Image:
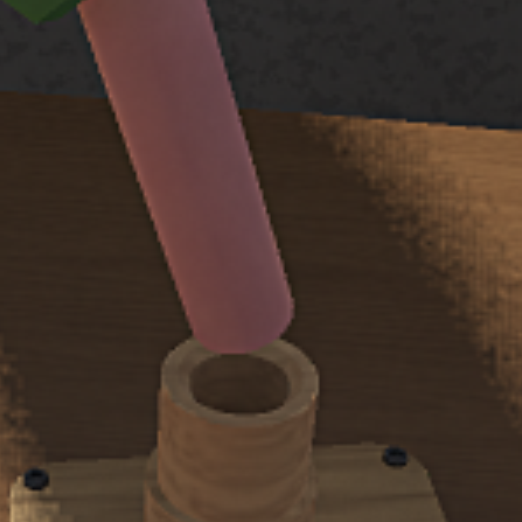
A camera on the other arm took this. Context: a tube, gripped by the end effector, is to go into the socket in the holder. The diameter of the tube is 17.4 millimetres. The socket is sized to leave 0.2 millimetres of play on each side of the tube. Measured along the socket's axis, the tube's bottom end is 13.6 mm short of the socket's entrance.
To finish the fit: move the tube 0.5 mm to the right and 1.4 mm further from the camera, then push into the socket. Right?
No. Tilt the tube's tail end 16° to the right and 11° further from the camera, pivoting on its tip. Then make that move, and slide it straight in.
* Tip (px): [242, 315]
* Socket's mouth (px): [240, 375]
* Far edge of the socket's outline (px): [242, 344]
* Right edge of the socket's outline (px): [291, 379]
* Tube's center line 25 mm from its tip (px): [206, 205]
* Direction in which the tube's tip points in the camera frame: [0.22, 0.70, 0.68]
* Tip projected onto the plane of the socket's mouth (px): [237, 379]
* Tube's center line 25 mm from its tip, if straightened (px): [252, 187]
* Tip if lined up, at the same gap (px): [245, 311]
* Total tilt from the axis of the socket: 19°
